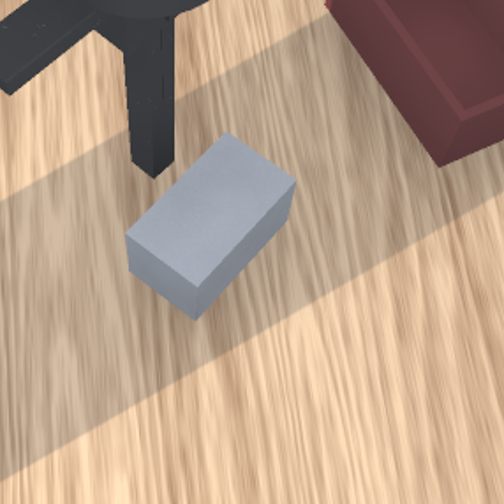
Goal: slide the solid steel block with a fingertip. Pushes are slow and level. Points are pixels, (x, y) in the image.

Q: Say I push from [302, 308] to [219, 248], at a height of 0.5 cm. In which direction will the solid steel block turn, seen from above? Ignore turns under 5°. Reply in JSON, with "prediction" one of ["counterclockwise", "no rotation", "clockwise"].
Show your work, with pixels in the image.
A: In the image, it goes mostly left.
The center of mass is at [210, 226]. Projected to the push's height, it's at [209, 239].
The push's line passes through the center of mass.
Pushing left, through the center of mass, slides it with almost no turn.
Answer: {"prediction": "no rotation"}
